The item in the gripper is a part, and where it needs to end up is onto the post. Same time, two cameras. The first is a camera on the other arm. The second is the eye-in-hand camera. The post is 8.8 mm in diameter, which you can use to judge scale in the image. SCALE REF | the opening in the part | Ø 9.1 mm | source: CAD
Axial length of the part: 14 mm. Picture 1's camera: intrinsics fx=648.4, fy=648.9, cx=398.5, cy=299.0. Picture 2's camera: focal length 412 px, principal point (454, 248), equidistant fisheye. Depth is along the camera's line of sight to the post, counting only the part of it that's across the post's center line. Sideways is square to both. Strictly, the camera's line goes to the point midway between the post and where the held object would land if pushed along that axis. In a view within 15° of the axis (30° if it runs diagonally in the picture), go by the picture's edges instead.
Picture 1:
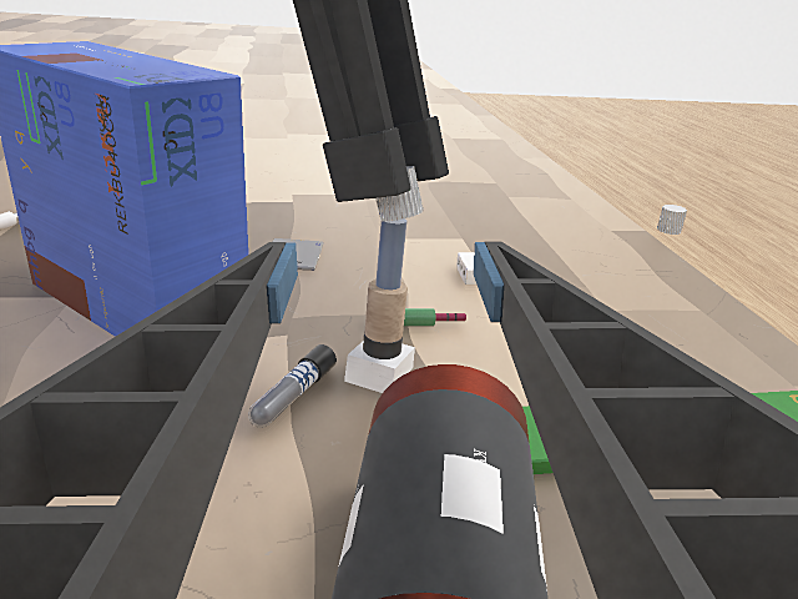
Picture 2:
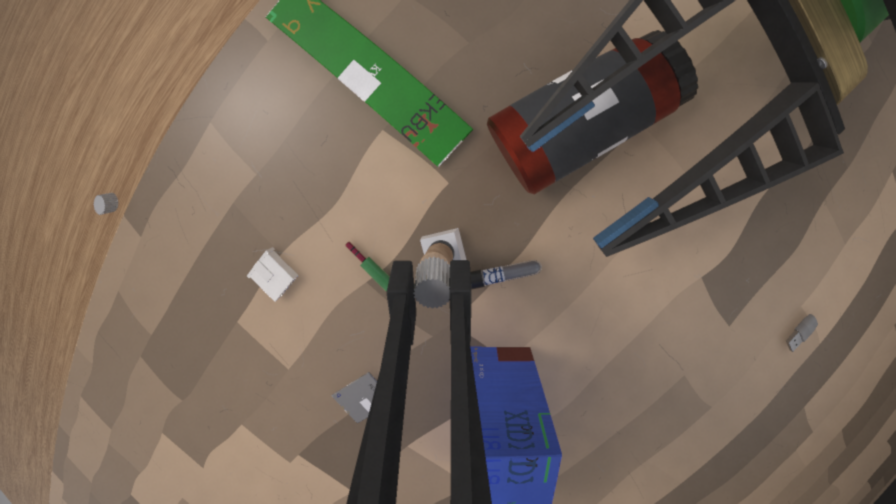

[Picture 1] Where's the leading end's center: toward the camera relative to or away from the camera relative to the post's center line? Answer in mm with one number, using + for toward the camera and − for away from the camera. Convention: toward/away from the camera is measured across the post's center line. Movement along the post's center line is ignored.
7.0
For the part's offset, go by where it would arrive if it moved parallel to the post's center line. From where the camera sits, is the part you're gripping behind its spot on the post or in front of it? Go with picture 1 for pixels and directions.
In front
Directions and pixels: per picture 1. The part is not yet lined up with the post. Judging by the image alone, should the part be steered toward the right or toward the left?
Toward the left
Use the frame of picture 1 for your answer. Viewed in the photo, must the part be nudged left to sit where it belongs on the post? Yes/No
Yes
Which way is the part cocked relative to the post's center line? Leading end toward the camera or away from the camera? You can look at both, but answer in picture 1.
toward
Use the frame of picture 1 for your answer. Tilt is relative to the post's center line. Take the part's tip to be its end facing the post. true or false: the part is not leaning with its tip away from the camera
true
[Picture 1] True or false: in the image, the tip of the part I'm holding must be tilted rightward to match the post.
False
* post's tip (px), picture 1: (394, 219)
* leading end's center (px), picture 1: (402, 215)
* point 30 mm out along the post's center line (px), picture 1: (402, 129)
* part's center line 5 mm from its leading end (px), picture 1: (398, 200)
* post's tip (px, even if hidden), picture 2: (425, 282)
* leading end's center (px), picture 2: (434, 271)
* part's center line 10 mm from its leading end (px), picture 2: (433, 286)
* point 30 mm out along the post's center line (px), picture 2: (411, 309)
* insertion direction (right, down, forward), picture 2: [0.10, -0.24, 0.97]
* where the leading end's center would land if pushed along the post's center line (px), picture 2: (435, 268)
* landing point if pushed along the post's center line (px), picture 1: (401, 226)
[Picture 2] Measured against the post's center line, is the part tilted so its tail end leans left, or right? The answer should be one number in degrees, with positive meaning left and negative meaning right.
-13.2
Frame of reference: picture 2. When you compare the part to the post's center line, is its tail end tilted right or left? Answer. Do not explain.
right
